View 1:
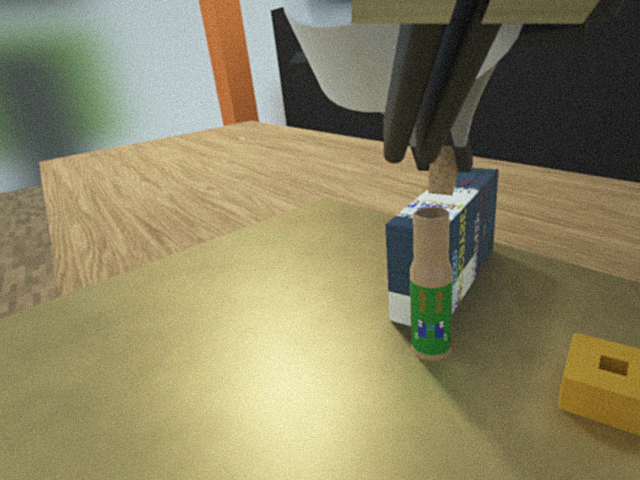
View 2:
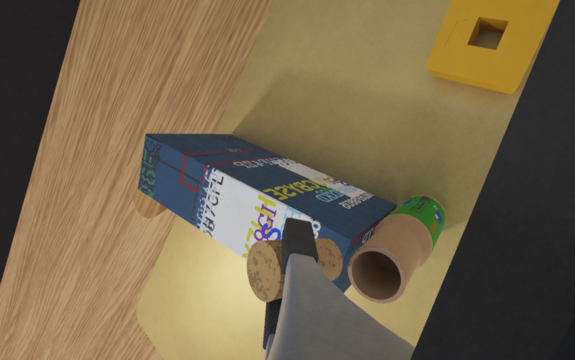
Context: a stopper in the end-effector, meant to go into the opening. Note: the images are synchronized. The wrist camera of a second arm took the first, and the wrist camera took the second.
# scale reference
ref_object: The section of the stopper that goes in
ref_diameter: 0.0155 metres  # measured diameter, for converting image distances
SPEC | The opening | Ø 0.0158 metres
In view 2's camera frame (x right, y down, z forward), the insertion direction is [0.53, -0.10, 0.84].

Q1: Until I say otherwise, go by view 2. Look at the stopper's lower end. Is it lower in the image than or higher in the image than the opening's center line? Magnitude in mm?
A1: 4.1 mm higher
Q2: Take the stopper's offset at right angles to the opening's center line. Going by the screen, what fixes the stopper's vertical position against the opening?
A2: Bring it lower
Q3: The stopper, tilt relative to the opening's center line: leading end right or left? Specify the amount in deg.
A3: 20° right
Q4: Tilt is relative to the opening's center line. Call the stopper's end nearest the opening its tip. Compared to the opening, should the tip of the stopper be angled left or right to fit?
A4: Left.
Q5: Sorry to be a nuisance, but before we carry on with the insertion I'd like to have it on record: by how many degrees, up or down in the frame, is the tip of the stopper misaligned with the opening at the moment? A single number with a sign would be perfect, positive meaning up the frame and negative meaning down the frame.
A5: -7°
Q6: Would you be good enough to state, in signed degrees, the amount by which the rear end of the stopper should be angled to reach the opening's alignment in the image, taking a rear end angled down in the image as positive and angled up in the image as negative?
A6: +7°
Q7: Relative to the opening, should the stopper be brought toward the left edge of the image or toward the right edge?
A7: It should be brought toward the right edge.
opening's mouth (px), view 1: (431, 212)
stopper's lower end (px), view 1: (440, 194)
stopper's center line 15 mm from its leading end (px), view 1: (443, 167)
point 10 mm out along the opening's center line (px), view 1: (431, 194)
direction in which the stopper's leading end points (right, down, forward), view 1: [-0.11, 0.99, 0.13]
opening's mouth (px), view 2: (375, 275)
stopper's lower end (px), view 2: (327, 259)
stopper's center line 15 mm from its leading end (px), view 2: (291, 265)
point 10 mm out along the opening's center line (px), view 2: (365, 288)
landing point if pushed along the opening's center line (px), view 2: (333, 254)
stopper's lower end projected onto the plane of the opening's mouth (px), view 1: (439, 203)
